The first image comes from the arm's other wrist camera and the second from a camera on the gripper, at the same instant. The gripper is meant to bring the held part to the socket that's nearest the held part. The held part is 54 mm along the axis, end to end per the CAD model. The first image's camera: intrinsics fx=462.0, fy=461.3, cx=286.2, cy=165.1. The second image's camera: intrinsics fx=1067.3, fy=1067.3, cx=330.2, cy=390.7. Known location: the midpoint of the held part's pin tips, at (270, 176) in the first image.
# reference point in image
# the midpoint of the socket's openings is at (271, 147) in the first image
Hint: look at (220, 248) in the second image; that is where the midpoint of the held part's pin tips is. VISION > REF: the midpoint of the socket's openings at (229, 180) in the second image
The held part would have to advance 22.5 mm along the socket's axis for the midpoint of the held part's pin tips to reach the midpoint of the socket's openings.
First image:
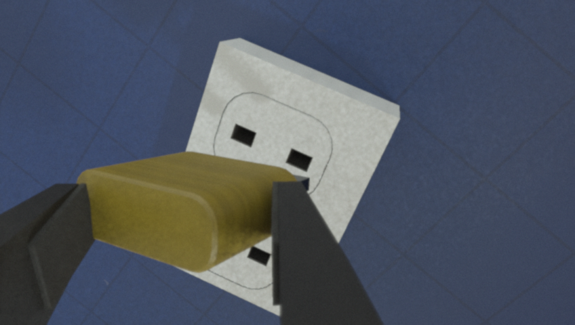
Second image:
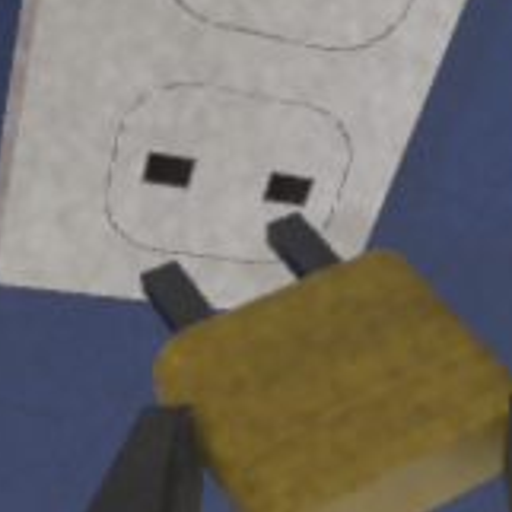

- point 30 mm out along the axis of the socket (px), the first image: (246, 175)
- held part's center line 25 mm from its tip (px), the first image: (220, 192)
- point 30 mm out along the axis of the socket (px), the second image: (264, 282)
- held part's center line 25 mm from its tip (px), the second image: (301, 350)
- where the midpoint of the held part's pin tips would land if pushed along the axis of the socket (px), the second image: (197, 173)
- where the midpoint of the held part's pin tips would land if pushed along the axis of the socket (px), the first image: (285, 155)
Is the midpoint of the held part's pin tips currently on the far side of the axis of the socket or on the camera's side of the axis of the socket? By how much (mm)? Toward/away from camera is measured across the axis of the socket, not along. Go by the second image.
3.2 mm to the camera's side
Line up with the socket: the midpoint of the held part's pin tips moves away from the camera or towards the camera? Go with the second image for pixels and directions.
away
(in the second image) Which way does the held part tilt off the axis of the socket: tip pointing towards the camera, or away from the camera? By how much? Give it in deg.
10 degrees towards
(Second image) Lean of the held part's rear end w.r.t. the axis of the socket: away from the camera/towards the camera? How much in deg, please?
10 degrees away
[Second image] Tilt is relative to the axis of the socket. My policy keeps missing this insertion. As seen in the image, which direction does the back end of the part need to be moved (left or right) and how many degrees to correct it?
Left, 16 degrees
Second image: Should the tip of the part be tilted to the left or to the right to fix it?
The tip should be tilted to the right.
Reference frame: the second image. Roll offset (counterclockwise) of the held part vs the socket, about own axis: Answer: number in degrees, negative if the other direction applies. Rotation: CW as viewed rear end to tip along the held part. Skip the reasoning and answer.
+21
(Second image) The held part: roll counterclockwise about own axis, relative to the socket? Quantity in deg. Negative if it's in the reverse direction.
+21
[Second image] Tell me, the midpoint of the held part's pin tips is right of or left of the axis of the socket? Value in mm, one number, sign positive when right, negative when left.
-4.9
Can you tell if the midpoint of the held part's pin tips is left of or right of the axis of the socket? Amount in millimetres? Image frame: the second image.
4.9 mm left
